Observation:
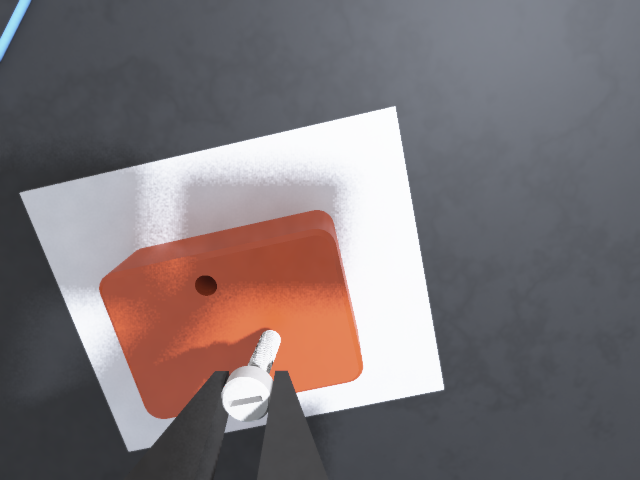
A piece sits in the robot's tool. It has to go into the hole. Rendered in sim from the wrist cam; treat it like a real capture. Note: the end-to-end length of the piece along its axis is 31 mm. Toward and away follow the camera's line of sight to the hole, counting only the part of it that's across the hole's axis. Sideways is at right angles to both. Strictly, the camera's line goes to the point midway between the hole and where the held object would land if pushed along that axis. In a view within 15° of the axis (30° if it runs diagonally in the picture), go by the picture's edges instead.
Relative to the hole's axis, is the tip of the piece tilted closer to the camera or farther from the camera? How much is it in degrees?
1° farther
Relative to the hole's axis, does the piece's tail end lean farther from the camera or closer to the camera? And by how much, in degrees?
1° closer
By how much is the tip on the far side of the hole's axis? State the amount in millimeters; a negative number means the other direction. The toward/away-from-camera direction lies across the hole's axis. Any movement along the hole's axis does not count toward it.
+6.6
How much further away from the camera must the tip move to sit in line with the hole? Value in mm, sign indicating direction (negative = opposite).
-6.6
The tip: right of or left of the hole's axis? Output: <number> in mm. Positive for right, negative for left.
+22.7
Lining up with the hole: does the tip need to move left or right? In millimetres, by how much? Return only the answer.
22.7 mm left
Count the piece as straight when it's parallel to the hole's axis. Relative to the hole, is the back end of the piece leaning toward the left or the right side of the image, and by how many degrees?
Toward the left side, 5 degrees
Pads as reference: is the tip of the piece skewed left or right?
right
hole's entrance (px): [205, 285]
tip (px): [270, 339]
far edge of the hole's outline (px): [202, 295]
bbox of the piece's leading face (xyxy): [261, 329, 280, 348]
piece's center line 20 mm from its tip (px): [256, 375]
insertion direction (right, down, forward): [-0.01, -0.29, 0.96]
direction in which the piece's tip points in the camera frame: [0.07, -0.24, 0.97]
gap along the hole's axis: 4.6 mm
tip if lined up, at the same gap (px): [202, 291]
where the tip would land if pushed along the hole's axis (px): [272, 331]
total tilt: 5°
